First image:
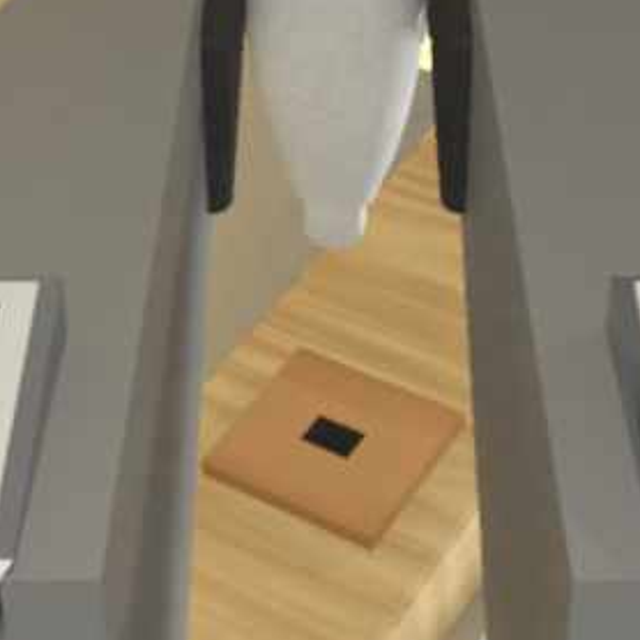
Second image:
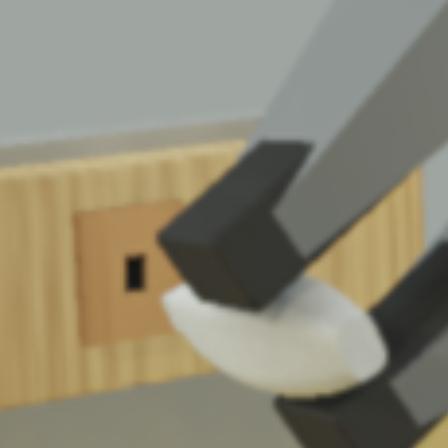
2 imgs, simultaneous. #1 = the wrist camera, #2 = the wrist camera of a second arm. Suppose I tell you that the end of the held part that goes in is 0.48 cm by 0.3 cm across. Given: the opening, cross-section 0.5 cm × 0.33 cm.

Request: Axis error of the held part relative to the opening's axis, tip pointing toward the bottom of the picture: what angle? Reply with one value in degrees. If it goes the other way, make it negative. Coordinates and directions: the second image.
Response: 2
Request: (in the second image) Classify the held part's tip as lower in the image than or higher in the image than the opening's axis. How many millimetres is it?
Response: 2.9 mm lower
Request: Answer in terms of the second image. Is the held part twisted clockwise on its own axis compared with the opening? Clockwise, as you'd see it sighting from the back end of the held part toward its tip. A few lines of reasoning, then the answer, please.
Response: Across its tip, its midline runs from (168, 296) to (178, 318)
Matched to the opening, that would run from (172, 294) to (174, 319)
So it's rolled about 22° anticlockwise
Answer: no
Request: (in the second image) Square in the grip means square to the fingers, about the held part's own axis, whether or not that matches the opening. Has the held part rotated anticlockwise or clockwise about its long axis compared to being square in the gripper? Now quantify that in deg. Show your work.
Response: Across its tip, its midline runs from (168, 296) to (178, 318)
Square in the fingers, that would run from (166, 297) to (180, 316)
So it's rolled about 11° clockwise
Answer: 11° clockwise
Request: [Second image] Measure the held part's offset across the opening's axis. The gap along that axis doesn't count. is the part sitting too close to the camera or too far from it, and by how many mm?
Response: too close to the camera, 4.5 mm
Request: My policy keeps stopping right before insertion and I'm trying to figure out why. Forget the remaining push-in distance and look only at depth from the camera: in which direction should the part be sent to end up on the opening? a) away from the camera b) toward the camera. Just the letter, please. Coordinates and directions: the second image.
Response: a
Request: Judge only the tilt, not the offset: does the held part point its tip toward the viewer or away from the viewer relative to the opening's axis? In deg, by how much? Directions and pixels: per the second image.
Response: 5° away
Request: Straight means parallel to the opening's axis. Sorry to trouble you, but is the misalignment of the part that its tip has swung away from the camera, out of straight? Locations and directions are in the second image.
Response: Yes
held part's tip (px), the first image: (335, 239)
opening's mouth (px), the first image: (332, 436)
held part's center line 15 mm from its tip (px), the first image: (335, 99)
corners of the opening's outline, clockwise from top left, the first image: (319, 414), (366, 434), (346, 459), (299, 438)
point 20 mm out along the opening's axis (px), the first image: (312, 270)
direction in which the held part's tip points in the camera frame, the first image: [0.00, 0.84, 0.54]
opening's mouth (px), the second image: (135, 273)
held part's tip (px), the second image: (173, 307)
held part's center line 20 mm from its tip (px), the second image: (249, 323)
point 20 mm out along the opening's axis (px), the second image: (213, 294)
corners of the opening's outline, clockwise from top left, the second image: (123, 256), (145, 253), (147, 290), (125, 293)
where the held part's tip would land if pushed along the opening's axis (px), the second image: (101, 286)
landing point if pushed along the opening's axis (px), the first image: (353, 394)
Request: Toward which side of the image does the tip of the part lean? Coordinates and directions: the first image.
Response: Left
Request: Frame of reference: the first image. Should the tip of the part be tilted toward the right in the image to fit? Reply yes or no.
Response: yes
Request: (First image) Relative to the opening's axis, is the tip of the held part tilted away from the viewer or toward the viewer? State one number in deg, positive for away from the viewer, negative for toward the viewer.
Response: -1
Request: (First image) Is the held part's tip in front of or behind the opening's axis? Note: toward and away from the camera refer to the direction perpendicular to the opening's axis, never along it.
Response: behind
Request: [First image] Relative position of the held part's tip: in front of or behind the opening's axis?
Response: behind
